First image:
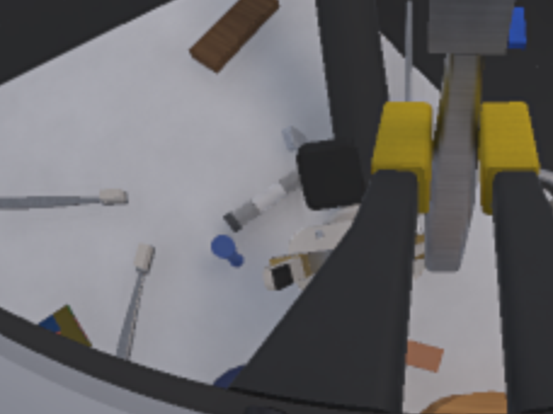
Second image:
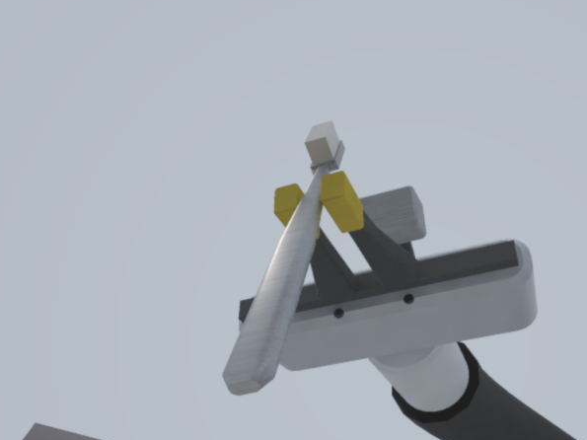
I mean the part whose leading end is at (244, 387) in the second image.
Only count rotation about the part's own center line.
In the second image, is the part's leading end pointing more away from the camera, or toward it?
toward

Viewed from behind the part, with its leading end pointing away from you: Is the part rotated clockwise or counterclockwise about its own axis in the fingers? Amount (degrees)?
counterclockwise, 1°
